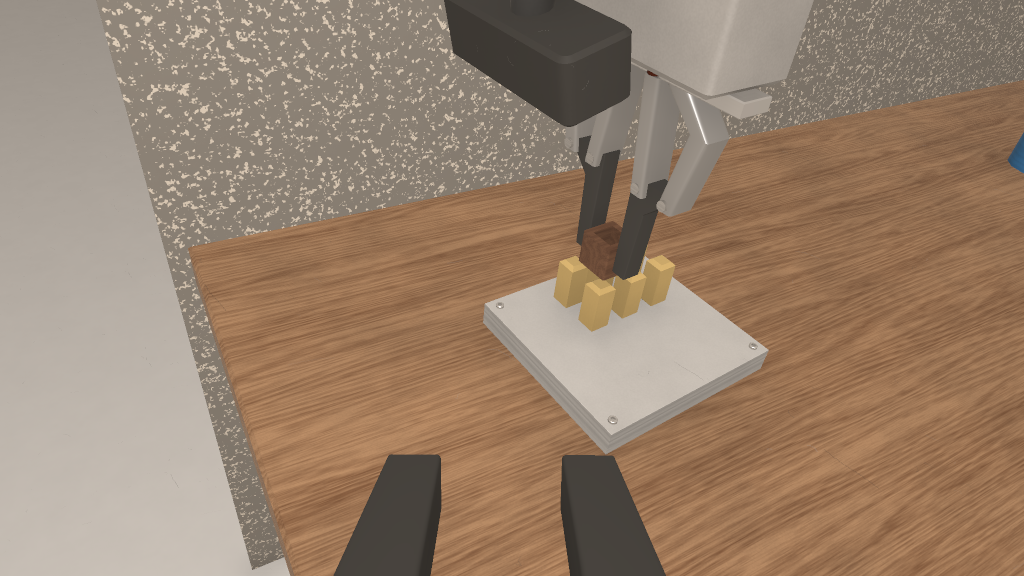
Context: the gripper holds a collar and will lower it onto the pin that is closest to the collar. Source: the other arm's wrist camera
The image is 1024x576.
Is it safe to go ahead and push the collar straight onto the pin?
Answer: Yes. It's lined up and straight, so push it straight on.
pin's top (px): (601, 283)
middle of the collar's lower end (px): (604, 265)
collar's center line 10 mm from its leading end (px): (608, 247)
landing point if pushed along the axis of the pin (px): (600, 283)
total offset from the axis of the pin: 0.4 mm
